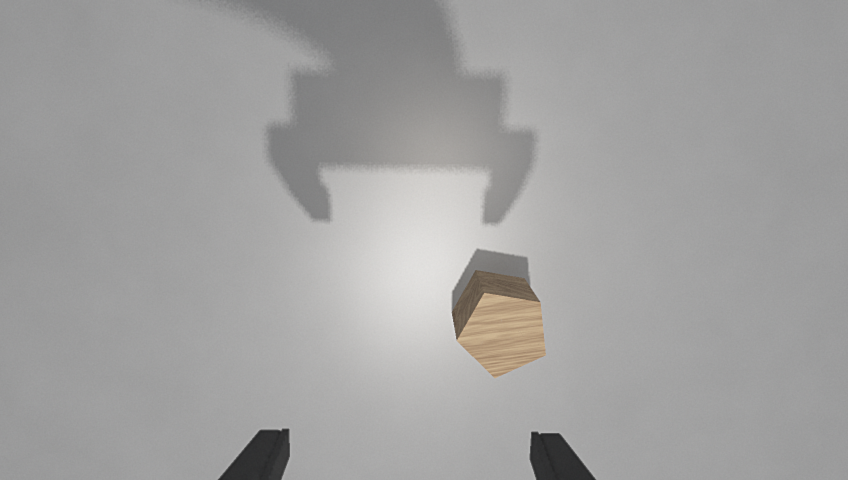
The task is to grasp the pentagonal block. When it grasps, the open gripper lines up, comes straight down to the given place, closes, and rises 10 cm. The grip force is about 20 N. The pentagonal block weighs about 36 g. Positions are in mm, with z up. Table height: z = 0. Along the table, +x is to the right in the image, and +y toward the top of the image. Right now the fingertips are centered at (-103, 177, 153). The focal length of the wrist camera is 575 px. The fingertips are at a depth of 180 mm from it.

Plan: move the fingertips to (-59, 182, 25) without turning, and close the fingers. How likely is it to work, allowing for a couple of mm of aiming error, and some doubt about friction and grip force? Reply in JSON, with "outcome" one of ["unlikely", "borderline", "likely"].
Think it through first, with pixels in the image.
Open fingertips: (424, 297) and (566, 300)
Their height above the table: 25 mm
Way in: clear.
The fingers overlap it by 18 mm from their tips.
Width at the pads: 35 mm
Once gripped, the pads press on it about 20° from head-on.
Weight: about 36 g
Center of mass: (498, 319), 13 mm horizontally from the middle of where it's gripped
The pads can hold that.
Answer: {"outcome": "likely"}

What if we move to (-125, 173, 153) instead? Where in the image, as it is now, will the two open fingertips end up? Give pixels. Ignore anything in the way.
(220, 451) and (460, 454)

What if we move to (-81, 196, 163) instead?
(356, 398) and (616, 402)

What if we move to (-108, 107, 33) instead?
(335, 434) and (474, 436)

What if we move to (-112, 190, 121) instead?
(282, 358) and (489, 361)
